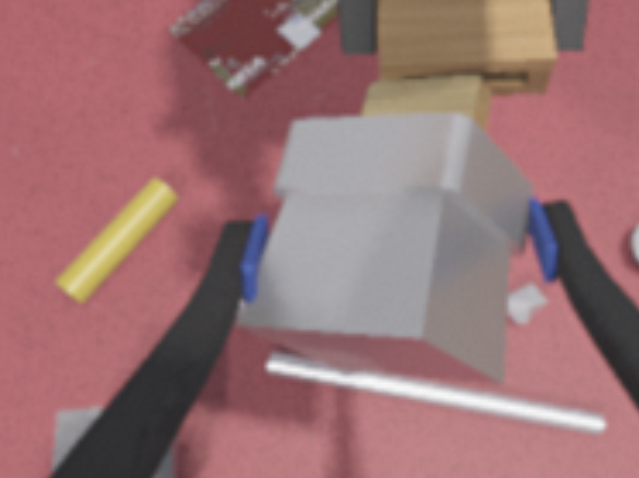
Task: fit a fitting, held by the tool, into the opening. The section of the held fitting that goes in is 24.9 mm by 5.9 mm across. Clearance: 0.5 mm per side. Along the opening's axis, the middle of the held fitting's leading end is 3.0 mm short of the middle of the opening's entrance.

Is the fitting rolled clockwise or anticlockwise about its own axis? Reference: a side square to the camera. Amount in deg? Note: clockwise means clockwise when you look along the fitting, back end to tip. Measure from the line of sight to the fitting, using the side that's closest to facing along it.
32 deg anticlockwise
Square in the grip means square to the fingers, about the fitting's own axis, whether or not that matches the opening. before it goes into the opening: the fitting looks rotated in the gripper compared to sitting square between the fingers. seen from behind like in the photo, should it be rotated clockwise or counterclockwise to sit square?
clockwise
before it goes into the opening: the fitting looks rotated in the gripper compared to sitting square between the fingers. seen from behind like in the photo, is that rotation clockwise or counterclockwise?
counterclockwise
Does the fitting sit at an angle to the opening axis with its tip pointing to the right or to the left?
right
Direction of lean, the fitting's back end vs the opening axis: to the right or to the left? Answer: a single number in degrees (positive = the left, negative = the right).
+14
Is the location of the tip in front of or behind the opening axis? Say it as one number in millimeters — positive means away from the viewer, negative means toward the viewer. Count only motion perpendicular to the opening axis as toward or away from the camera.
-5.2
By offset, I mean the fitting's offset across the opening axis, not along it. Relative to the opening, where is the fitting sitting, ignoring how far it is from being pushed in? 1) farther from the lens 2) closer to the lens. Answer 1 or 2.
2
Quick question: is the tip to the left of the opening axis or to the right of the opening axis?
left
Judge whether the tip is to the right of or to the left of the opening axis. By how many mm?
7.3 mm left
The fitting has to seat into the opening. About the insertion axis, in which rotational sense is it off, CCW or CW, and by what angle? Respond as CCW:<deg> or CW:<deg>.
CCW:28
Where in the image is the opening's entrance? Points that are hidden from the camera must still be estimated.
x=466, y=80
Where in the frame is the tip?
x=430, y=85
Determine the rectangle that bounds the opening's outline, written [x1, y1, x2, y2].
[403, 69, 530, 90]
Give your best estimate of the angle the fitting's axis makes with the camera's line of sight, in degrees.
64
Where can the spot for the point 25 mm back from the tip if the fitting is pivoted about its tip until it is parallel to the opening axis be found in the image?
x=438, y=206
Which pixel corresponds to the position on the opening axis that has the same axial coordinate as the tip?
x=467, y=93
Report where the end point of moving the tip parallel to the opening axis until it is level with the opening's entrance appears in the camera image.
x=429, y=71
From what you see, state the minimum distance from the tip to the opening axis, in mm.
9.0
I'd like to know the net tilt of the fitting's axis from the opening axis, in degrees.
14
